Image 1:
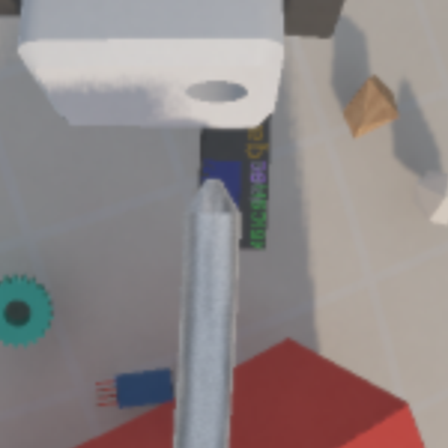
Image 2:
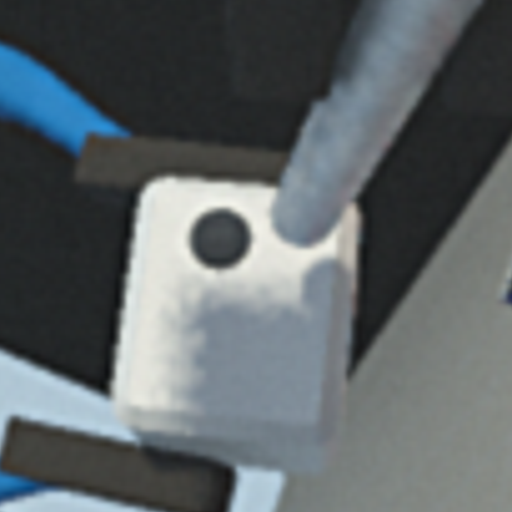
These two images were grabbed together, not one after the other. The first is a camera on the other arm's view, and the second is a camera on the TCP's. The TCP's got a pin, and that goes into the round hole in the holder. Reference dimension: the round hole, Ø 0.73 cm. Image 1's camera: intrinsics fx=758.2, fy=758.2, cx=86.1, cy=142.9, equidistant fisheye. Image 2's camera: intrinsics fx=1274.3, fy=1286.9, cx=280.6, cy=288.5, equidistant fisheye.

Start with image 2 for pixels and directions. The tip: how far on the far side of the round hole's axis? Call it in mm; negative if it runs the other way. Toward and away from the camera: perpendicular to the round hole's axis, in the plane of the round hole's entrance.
-3.1
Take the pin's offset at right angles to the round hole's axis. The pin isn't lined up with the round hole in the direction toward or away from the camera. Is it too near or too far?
Too near
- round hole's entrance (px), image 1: (216, 92)
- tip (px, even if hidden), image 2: (296, 226)
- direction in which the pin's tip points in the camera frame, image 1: [0.04, -1.00, 0.09]
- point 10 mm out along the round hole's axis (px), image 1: (215, 176)
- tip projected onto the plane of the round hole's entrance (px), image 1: (214, 116)
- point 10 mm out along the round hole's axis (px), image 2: (211, 209)
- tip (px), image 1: (213, 179)
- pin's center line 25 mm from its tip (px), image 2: (340, 145)
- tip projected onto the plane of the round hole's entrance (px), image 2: (299, 250)
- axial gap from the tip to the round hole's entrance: 8.1 mm
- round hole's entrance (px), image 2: (220, 238)
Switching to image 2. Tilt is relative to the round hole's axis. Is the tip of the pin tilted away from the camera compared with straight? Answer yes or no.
yes
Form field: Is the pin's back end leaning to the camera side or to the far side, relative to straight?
The back end leans 4.0° to the camera side.
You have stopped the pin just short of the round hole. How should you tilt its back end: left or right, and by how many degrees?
Left, 10.2°
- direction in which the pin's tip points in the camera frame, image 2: [-0.14, 0.24, 0.96]
